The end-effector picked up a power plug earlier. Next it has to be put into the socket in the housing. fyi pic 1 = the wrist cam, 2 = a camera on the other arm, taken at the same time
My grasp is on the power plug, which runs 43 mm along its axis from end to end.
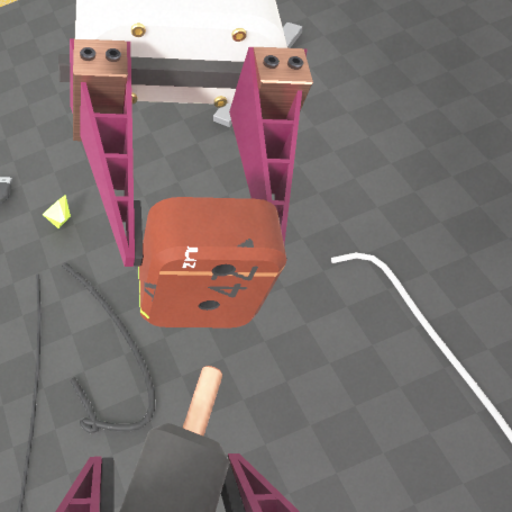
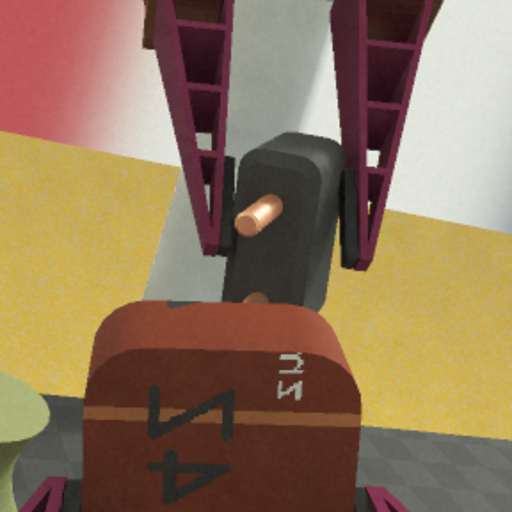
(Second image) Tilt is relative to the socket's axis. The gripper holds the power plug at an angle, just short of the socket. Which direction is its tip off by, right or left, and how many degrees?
Left, 21.4 degrees

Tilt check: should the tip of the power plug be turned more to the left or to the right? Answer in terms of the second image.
right

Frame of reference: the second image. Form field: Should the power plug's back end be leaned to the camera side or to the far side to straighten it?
The back end should be leaned 7.3° to the camera side.

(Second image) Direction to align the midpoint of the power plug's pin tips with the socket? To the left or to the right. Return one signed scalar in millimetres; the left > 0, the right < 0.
8

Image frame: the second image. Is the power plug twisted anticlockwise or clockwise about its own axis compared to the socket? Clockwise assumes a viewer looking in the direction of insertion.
anticlockwise

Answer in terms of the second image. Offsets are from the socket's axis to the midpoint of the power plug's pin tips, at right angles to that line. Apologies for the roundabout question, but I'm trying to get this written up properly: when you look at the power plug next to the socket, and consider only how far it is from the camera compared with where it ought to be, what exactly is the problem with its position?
It's too close to the camera

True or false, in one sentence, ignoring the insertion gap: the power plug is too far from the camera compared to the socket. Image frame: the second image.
False, it is not too far from the camera.
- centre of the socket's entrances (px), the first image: (216, 288)
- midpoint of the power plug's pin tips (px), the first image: (208, 384)
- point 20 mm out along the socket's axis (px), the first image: (224, 361)
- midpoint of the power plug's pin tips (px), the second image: (239, 278)
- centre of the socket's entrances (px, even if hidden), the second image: (206, 404)
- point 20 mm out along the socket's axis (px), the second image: (201, 343)
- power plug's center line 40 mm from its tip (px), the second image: (298, 224)
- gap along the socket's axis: 29 mm
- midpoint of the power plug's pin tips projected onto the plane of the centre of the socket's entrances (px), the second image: (255, 353)
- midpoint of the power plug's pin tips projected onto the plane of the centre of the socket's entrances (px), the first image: (196, 272)

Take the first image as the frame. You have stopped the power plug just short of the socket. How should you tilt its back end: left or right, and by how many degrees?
Right, 22.5°

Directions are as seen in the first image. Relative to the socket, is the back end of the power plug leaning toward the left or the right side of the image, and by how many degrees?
Toward the left side, 22.5 degrees
